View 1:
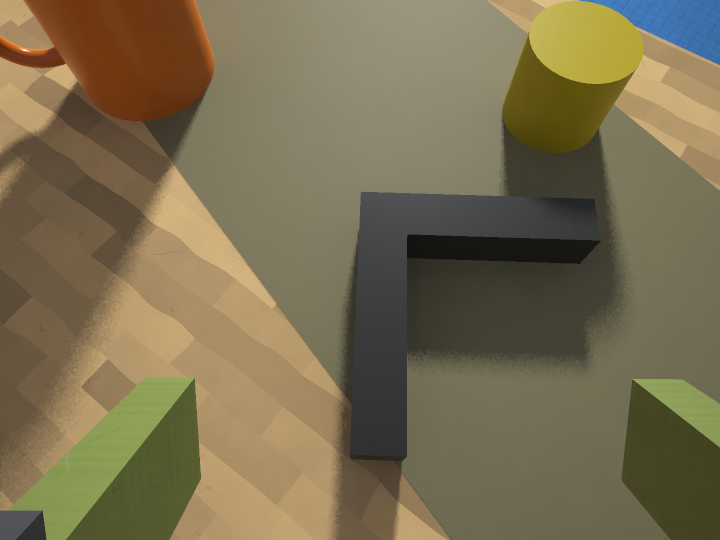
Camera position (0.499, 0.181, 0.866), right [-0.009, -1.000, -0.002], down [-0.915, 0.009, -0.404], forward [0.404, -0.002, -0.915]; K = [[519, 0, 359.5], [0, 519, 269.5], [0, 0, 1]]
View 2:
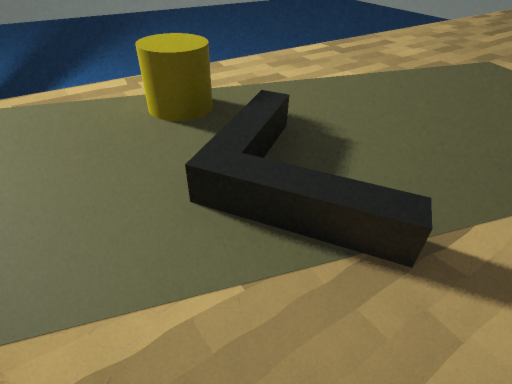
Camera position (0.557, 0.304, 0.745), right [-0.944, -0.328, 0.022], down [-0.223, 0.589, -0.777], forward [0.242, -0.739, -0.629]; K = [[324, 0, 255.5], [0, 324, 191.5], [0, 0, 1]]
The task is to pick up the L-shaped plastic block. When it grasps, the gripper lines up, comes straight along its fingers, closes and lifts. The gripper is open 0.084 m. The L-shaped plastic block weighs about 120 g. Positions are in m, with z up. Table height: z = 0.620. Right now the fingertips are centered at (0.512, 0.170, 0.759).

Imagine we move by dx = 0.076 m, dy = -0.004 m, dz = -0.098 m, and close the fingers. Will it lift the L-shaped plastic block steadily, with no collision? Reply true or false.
false

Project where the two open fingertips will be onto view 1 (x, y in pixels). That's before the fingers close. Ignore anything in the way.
(295, 273) and (490, 273)

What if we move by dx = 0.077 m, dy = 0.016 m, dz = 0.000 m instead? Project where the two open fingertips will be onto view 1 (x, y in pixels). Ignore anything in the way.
(171, 119) and (496, 120)

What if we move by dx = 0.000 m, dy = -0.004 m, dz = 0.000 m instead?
(221, 423) and (643, 424)

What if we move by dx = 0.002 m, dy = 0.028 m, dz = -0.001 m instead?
(62, 419) and (478, 420)

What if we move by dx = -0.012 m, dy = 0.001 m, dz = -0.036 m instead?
(229, 494) and (562, 495)

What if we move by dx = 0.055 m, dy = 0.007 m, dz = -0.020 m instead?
(219, 231) and (521, 231)
